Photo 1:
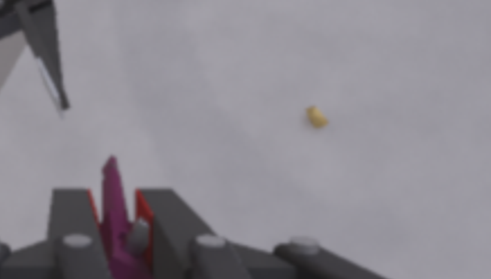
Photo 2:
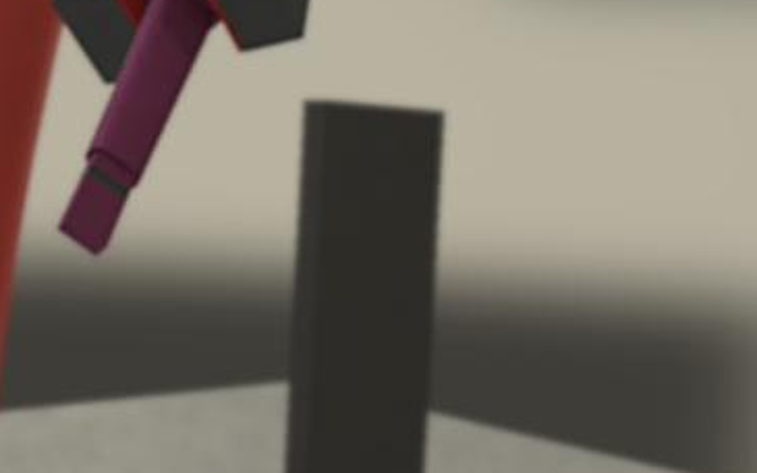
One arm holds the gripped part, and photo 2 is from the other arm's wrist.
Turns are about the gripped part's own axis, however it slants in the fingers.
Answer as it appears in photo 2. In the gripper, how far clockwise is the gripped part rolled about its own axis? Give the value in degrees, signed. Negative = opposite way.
-29.9
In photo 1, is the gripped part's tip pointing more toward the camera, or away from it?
Away
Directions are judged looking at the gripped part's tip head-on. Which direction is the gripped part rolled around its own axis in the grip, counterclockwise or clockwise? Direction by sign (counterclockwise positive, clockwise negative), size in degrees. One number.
29.9
